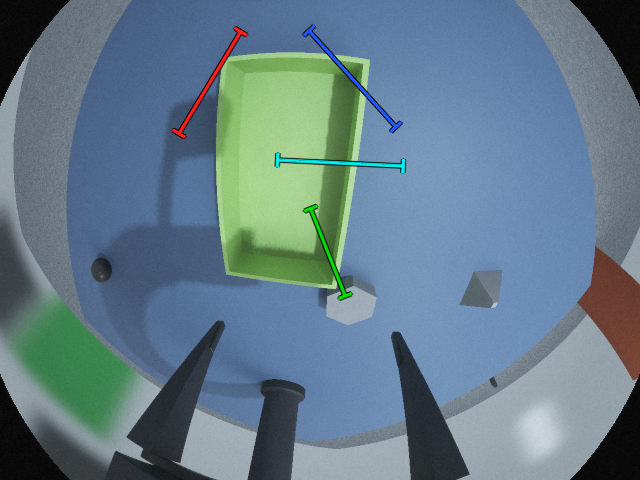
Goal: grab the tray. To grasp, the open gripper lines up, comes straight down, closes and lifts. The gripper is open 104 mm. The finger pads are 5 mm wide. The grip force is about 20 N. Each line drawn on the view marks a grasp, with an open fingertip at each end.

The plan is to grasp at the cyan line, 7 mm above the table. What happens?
It's held firmly, and lifts cleanly.
